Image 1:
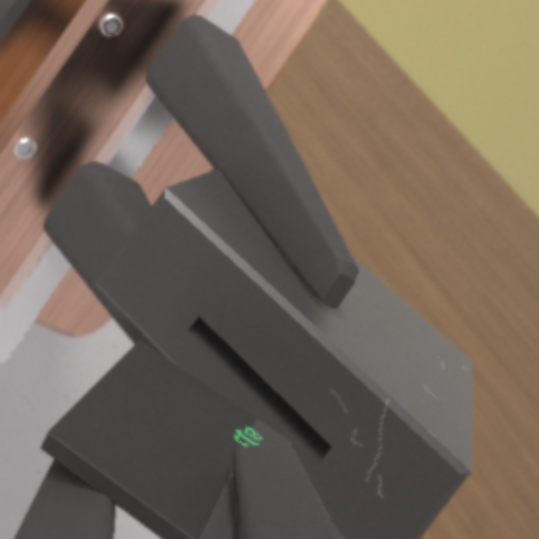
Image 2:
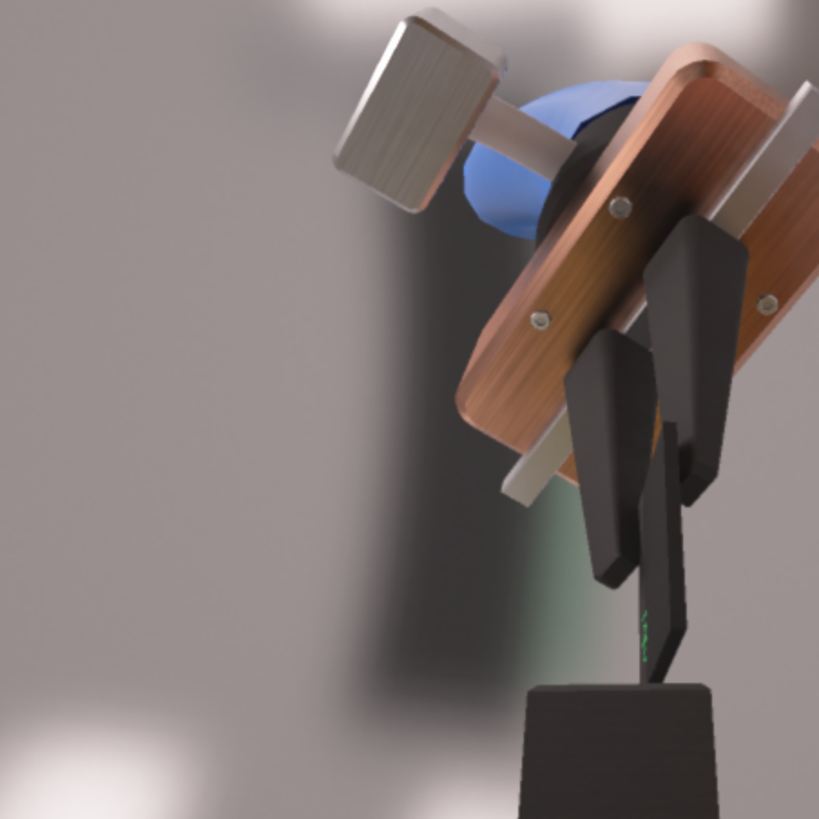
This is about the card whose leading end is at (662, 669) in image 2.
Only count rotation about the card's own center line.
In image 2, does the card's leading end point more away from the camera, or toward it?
Toward
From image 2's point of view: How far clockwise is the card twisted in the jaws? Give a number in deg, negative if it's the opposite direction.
-27
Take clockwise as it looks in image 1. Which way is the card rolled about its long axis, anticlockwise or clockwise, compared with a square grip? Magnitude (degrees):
Clockwise, 27°
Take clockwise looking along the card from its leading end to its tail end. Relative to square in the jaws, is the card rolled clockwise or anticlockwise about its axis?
Anticlockwise
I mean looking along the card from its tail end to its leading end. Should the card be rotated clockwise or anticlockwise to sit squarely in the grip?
Anticlockwise
